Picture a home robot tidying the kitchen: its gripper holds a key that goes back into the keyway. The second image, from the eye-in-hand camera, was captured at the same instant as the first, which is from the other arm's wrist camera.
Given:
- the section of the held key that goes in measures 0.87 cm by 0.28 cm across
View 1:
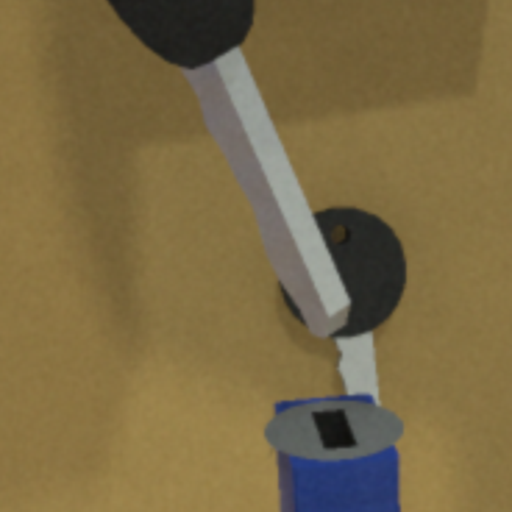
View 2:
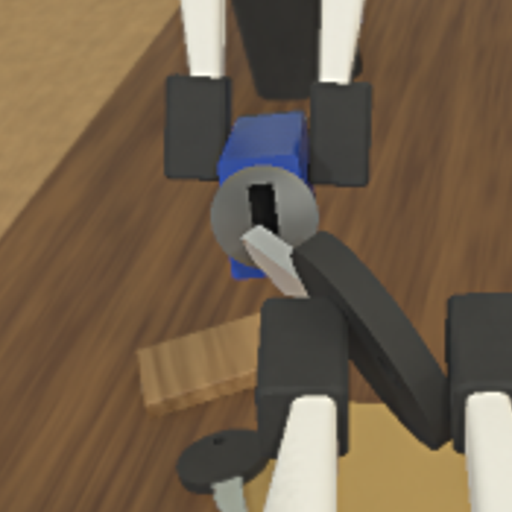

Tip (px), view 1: (328, 329)
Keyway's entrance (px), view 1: (334, 429)
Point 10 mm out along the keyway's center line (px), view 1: (330, 339)
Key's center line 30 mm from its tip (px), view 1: (203, 50)
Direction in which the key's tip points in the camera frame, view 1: [0.37, 0.77, 0.51]
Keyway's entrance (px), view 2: (264, 217)
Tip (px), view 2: (260, 252)
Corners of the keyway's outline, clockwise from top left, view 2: (247, 185), (273, 182), (281, 249), (256, 252)
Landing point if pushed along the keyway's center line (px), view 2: (265, 231)
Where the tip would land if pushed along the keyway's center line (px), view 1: (332, 421)
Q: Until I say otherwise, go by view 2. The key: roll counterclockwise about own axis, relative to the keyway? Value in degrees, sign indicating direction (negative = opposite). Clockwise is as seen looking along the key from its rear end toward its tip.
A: 25
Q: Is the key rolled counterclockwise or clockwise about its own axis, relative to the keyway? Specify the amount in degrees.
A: Counterclockwise, 25 degrees
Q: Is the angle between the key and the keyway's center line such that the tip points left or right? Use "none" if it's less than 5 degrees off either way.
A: Left
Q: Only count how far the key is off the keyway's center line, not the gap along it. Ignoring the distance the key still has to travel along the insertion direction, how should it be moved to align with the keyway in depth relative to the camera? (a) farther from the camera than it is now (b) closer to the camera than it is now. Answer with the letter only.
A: b
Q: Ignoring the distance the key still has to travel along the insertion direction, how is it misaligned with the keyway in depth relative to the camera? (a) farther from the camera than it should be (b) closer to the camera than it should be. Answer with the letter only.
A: a
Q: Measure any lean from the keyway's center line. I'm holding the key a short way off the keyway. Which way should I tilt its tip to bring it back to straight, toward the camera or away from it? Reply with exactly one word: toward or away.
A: toward
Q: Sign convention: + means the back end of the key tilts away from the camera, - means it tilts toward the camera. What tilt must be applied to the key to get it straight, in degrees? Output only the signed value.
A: +7
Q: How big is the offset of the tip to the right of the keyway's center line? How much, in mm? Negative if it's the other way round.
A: 1
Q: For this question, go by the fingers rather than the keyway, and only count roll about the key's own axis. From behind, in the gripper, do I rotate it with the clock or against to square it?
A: with
